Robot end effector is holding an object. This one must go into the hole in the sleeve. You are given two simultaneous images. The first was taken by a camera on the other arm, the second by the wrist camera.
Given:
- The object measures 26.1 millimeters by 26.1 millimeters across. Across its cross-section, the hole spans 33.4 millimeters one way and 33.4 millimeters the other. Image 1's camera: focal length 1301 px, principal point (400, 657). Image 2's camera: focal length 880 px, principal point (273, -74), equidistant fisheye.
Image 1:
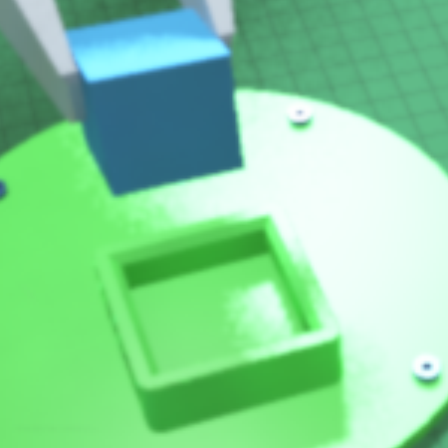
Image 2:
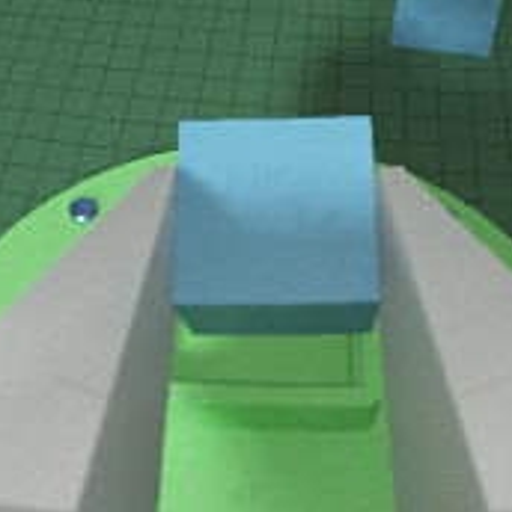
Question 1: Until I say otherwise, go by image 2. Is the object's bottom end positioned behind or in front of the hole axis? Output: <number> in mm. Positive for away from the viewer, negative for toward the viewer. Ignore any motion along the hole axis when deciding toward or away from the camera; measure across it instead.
-8.4
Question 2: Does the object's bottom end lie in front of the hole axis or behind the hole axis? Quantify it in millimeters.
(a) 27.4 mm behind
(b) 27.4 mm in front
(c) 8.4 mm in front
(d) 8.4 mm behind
c
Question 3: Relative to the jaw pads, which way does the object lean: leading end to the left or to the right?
Right
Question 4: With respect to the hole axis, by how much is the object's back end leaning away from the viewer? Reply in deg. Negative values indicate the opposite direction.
-15
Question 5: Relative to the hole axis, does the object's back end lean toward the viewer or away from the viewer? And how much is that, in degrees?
Toward, 15 degrees
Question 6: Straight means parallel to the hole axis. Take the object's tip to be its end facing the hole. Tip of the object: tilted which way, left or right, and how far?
3° to the right
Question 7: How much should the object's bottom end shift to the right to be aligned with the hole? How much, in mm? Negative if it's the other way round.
-3.7
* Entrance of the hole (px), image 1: (213, 291)
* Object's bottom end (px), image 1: (163, 157)
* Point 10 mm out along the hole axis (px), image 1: (207, 255)
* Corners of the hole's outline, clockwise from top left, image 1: (118, 258), (265, 221), (312, 325), (158, 367)
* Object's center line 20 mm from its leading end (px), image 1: (144, 52)
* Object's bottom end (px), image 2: (282, 253)
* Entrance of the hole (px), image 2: (259, 295)
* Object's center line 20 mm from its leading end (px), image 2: (275, 212)
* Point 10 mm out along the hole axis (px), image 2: (259, 268)
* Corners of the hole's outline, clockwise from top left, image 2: (177, 217), (348, 223), (352, 378), (159, 371)
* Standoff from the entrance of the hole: 29.3 mm
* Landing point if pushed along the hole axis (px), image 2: (280, 335)
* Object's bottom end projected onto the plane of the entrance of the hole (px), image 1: (185, 269)
